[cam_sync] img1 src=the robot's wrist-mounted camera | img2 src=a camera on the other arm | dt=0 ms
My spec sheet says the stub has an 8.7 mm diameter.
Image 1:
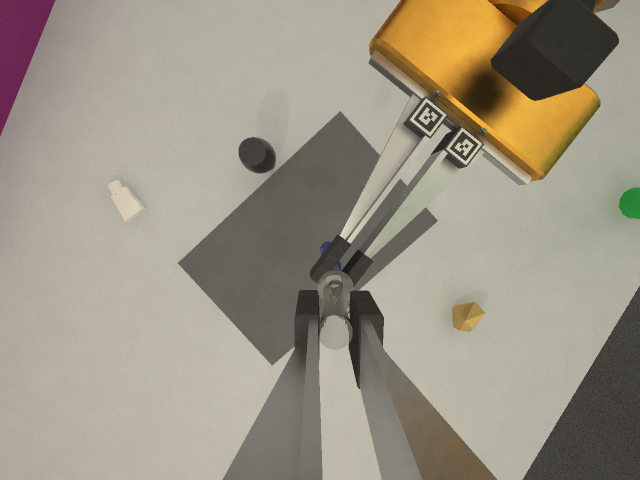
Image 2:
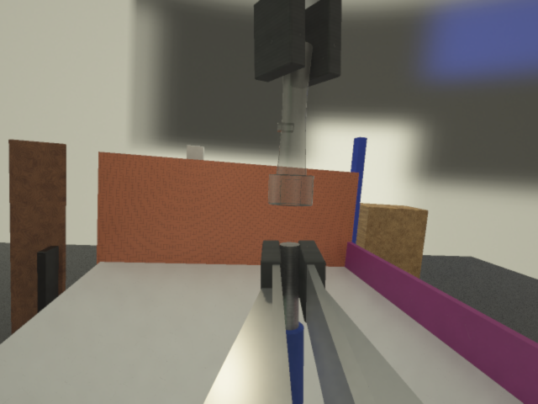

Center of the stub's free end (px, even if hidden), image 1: [333, 280]
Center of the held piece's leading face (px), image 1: [335, 287]
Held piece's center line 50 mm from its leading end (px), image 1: [335, 318]
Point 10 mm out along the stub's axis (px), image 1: [334, 284]
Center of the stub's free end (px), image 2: [289, 244]
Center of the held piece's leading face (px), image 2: [290, 204]
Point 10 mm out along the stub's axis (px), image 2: [289, 221]
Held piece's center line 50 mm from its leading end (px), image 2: [295, 86]
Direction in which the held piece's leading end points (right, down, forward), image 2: [-0.04, 1.00, 0.07]
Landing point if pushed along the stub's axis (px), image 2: [289, 244]
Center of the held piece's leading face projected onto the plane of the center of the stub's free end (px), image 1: [333, 280]

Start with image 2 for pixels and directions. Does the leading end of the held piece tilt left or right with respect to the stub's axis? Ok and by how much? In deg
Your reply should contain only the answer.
Left, 2°

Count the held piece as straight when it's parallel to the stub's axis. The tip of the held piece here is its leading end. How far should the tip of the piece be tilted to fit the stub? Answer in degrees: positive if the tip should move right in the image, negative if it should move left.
+2°

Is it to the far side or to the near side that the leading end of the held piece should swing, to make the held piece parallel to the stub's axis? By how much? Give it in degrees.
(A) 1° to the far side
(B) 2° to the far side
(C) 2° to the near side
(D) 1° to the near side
B

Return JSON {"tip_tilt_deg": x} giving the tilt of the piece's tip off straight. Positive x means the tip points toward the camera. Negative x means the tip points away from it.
{"tip_tilt_deg": 2}

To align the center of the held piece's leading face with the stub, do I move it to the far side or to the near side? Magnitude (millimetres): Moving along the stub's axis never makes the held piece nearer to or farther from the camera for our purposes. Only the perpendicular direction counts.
Far side, 0.1 mm

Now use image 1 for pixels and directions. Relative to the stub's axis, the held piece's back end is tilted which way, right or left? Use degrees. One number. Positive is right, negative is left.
-3

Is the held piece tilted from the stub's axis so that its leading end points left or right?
Right
